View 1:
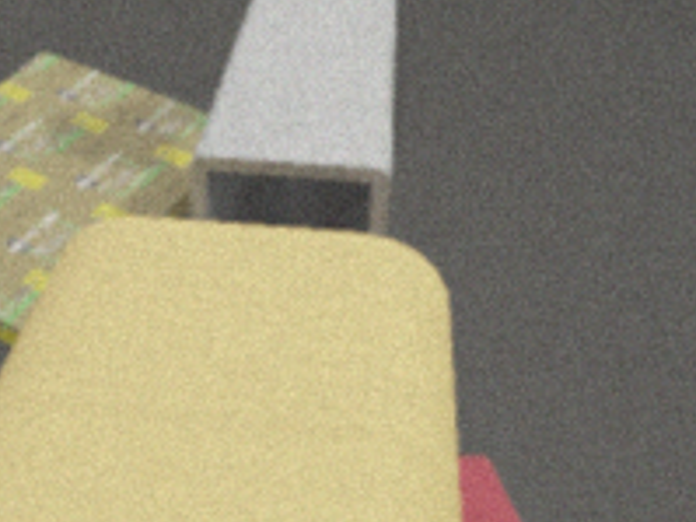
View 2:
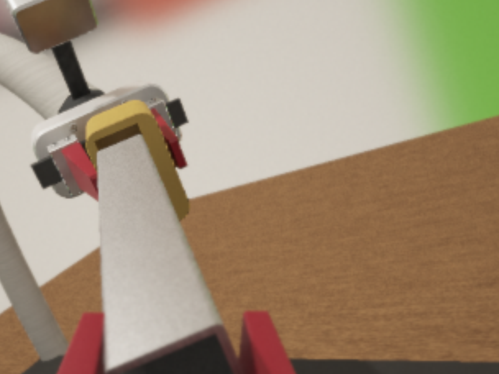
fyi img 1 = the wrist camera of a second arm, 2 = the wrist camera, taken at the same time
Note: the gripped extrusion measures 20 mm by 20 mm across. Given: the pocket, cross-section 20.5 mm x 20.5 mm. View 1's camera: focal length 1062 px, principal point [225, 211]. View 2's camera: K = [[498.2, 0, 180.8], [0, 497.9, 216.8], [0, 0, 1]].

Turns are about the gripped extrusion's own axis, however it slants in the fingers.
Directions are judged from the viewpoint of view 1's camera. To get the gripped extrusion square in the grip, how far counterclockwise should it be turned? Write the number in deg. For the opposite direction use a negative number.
21
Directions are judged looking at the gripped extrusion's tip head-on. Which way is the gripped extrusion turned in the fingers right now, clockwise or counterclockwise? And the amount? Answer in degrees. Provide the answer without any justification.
21° clockwise
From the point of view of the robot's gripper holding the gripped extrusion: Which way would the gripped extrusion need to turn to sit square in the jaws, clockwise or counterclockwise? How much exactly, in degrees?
21° clockwise
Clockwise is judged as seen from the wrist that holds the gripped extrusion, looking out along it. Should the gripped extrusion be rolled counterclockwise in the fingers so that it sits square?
no
